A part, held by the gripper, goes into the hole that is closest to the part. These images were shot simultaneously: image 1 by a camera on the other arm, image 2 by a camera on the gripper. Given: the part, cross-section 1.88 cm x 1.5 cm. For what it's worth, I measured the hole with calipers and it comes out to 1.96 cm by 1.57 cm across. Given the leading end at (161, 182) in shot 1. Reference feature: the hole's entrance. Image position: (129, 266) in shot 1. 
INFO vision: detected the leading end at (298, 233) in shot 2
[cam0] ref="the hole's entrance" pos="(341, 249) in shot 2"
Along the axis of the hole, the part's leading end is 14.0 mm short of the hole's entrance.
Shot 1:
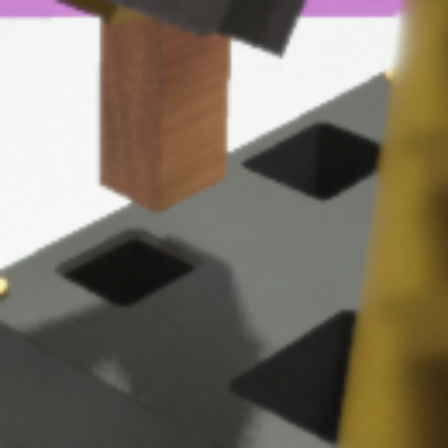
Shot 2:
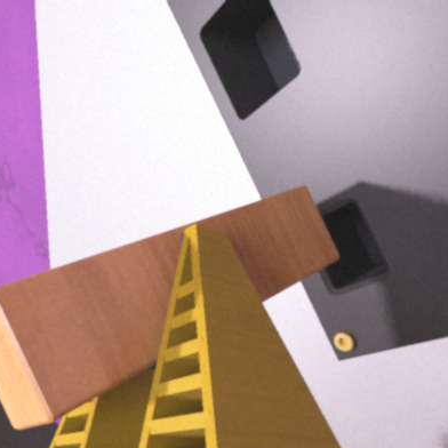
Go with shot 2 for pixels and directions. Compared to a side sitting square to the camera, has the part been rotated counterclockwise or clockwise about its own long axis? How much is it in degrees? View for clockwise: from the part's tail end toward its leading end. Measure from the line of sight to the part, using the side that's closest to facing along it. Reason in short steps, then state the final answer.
Across its leading end, its midline runs from (282, 199) to (314, 267)
Square to the camera, that would run from (283, 199) to (313, 268)
So it's rolled about 2° counterclockwise
=> Counterclockwise, 2°

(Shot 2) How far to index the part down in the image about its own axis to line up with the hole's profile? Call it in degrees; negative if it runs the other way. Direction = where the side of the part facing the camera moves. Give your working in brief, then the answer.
Across its leading end, its midline runs from (282, 199) to (314, 267)
Matched to the hole, that would run from (282, 199) to (314, 267)
So it's rolled about 0°
=> 0

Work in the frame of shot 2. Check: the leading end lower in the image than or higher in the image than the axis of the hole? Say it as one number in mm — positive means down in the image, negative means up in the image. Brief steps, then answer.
Leading end at (298, 233), hole at (341, 249)
Gap along the axis ≈ 14.0 mm
Pushed straight in, it lands at (327, 220)
Its miss has a component of 32.1 px up in the image
Scale that way ≈ 3.89 px/mm
Offset = 32.1 / 3.89 = 8.3 mm
=> -8.3

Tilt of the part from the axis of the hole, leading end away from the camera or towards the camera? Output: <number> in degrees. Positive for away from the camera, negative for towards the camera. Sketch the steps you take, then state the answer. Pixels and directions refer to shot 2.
If it were straight, the part would be seen about 34° from end-on
It's seen about 34° from end-on
Its tail end leans 34 - 34 = 0°
=> 0

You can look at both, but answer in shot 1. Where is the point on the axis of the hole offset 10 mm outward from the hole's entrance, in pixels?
(130, 218)

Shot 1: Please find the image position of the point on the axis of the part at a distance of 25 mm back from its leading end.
(165, 55)

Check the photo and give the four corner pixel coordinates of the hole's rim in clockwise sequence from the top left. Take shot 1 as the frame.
(59, 269), (135, 230), (198, 261), (123, 303)

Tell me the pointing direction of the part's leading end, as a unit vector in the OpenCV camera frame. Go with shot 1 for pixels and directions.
[-0.02, 0.93, 0.36]

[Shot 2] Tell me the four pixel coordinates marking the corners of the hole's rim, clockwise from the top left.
(301, 226), (351, 201), (386, 273), (332, 292)

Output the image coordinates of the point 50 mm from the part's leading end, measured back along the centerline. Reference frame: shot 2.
(144, 302)

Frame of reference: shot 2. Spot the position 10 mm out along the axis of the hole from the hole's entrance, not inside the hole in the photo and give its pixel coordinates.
(322, 259)

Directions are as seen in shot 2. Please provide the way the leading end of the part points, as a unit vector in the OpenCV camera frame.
[0.69, -0.33, 0.64]

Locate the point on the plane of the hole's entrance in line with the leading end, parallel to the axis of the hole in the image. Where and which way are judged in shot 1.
(160, 248)

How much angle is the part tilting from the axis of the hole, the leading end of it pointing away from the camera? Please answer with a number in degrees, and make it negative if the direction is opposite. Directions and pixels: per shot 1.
0

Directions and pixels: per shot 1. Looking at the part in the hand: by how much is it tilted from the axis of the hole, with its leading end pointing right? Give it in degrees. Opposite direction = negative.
0
